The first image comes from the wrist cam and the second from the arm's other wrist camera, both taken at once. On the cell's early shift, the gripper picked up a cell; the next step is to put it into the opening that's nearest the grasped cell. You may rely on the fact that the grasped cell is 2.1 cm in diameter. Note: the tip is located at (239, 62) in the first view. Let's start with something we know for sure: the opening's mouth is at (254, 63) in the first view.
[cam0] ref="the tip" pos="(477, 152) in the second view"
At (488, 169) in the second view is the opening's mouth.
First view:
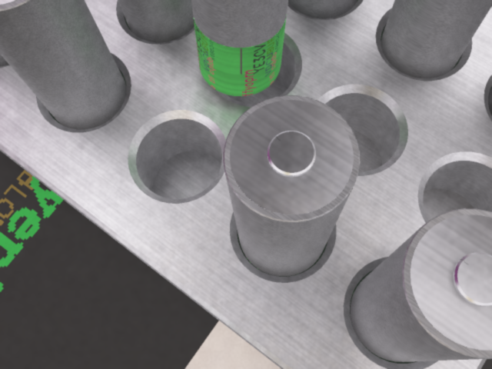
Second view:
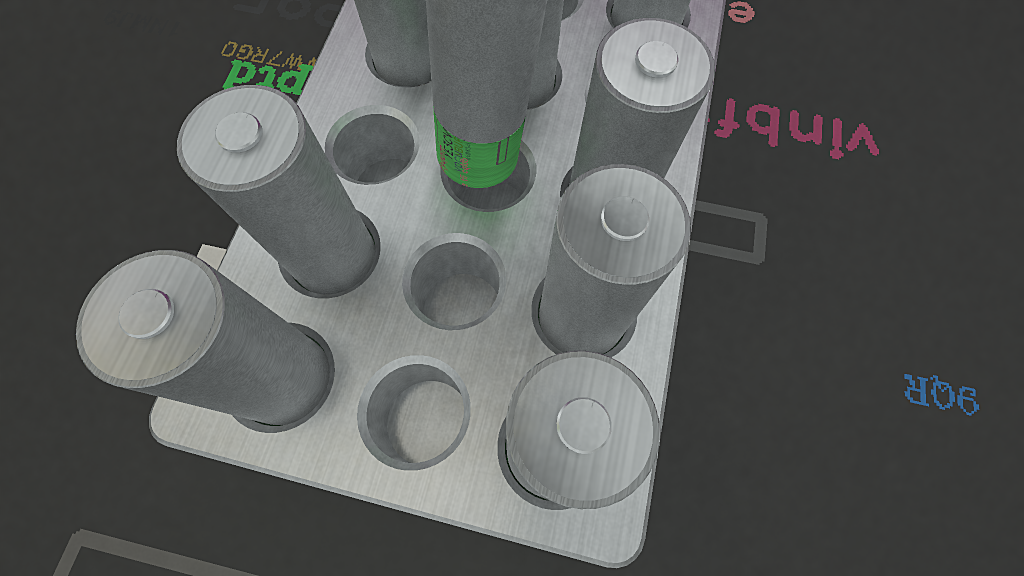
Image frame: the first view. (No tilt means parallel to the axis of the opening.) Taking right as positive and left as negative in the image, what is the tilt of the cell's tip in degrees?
-3°
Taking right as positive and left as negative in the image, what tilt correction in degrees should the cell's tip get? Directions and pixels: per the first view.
3°
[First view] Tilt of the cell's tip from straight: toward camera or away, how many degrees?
Toward, 4°
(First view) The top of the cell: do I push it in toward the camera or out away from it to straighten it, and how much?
In toward the camera, 4 degrees
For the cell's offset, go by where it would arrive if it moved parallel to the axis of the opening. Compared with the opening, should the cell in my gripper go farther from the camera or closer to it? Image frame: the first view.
It should go farther from the camera.
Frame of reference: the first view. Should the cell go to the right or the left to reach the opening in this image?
The right
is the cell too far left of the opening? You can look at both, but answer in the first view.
yes
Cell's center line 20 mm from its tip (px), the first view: (239, 7)
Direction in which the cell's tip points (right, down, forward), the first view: [-0.01, 0.39, 0.92]
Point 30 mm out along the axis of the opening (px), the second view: (483, 90)
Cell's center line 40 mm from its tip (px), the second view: (484, 32)
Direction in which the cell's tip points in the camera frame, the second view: [-0.09, 0.33, 0.94]
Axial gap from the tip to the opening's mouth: 3.3 mm
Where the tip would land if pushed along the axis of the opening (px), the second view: (478, 160)
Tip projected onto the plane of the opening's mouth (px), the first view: (240, 69)
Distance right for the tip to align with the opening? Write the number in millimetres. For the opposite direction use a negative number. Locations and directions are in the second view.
2.5
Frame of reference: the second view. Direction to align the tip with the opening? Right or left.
Right
